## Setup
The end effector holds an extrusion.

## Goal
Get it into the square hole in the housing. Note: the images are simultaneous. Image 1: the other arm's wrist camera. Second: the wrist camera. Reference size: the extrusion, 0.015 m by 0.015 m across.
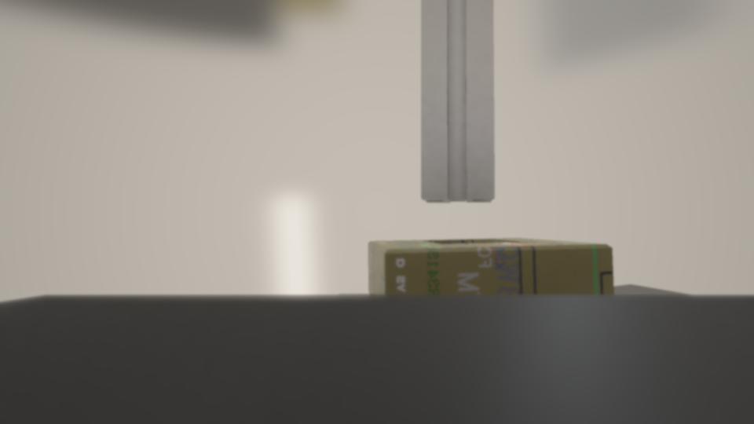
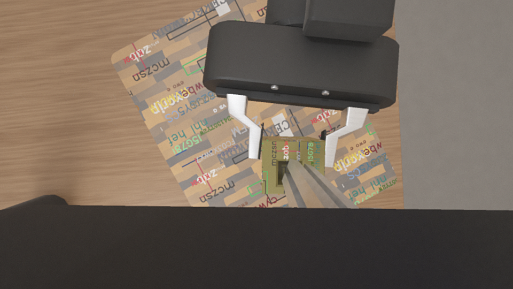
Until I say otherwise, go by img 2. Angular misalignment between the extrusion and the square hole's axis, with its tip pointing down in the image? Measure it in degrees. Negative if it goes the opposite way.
0

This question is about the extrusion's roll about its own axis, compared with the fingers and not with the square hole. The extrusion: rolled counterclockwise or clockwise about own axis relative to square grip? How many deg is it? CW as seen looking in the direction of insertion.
19° clockwise

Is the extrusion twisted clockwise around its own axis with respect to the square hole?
Yes

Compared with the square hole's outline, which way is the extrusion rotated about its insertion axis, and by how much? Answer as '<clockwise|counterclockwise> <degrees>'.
clockwise 19

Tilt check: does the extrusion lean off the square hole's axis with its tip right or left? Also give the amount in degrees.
1° right
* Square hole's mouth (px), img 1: (470, 241)
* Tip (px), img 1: (457, 200)
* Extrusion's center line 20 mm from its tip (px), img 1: (457, 113)
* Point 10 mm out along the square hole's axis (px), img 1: (469, 198)
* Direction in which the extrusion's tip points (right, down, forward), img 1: [-0.01, 1.00, -0.04]
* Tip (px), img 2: (297, 173)
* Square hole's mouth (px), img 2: (290, 173)
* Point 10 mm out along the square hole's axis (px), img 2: (292, 176)
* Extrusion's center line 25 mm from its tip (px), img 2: (303, 182)
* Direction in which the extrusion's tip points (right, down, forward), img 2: [0.04, -0.08, 1.00]
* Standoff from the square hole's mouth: 9.3 mm
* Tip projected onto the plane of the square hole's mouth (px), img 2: (295, 170)
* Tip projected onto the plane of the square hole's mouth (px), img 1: (458, 241)
